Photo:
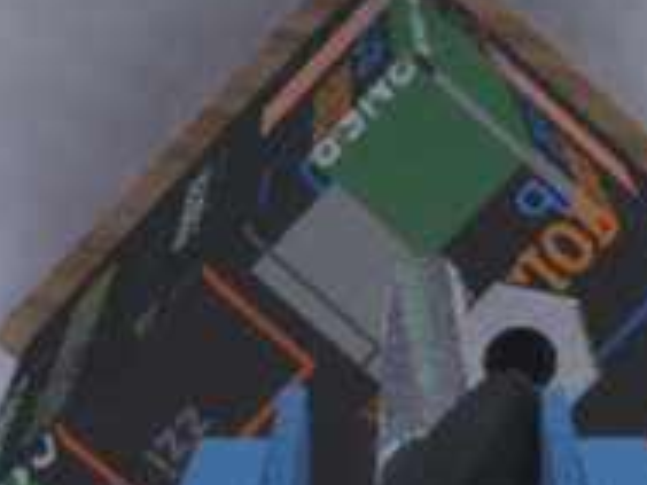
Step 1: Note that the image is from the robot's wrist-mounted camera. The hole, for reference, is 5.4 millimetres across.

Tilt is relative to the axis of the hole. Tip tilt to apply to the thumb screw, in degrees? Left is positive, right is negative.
+2°
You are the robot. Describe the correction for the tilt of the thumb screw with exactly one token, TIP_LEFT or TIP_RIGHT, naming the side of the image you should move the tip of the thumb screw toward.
TIP_LEFT
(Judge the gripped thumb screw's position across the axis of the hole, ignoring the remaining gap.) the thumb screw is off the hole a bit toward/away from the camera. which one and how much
toward, 11 mm
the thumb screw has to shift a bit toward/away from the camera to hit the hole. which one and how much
away, 11 mm
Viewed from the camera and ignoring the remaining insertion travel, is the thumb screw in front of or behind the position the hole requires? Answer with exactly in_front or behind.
in_front
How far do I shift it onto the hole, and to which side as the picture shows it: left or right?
5 mm to the right
